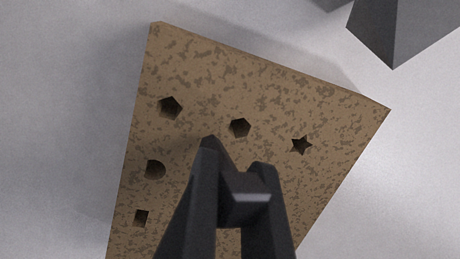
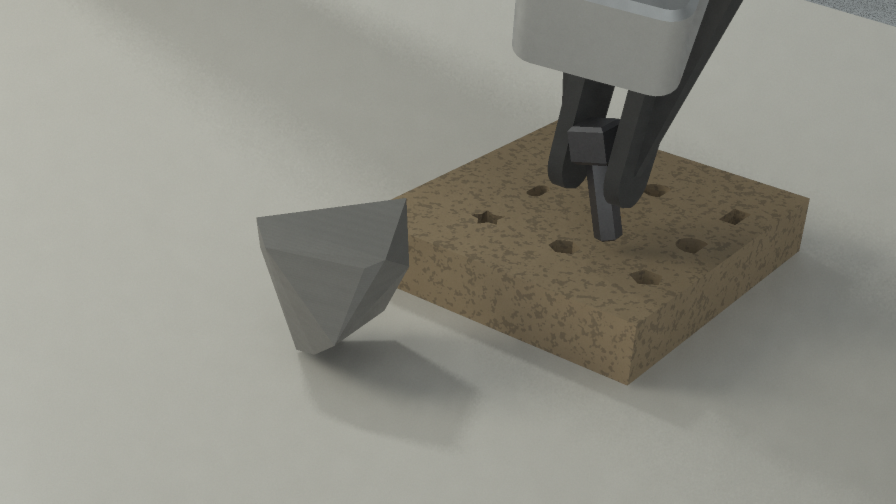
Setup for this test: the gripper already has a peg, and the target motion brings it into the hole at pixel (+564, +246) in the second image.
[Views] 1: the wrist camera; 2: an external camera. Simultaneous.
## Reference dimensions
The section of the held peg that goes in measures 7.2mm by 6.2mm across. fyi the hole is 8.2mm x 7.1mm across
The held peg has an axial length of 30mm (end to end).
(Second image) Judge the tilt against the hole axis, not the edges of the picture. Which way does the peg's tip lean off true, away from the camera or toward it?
Toward
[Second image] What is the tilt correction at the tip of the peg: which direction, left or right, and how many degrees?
Left, 13°
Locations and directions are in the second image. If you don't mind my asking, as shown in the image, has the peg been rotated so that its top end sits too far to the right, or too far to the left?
Its top end sits 13° too far to the left.
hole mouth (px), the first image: (239, 128)
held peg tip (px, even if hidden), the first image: (209, 142)
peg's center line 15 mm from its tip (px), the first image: (224, 172)
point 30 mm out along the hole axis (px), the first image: (259, 189)
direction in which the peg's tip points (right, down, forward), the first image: [-0.34, -0.48, 0.81]
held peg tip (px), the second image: (608, 237)
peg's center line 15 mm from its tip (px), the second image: (602, 180)
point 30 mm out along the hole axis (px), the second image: (577, 135)
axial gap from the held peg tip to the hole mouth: 0.33 cm
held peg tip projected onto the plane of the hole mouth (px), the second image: (606, 249)
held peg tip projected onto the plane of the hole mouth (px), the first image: (208, 138)
